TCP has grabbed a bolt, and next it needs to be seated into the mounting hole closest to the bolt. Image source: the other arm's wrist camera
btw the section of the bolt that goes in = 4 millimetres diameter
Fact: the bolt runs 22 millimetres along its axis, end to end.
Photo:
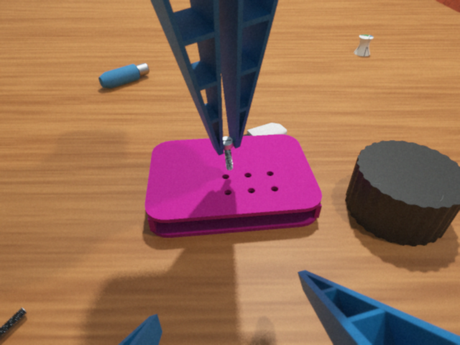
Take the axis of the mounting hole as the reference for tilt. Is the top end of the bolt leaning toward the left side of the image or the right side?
Left side

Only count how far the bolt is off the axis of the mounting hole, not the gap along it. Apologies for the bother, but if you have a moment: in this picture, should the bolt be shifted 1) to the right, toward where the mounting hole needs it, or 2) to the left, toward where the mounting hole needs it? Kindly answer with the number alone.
2

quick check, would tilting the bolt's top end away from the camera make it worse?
no
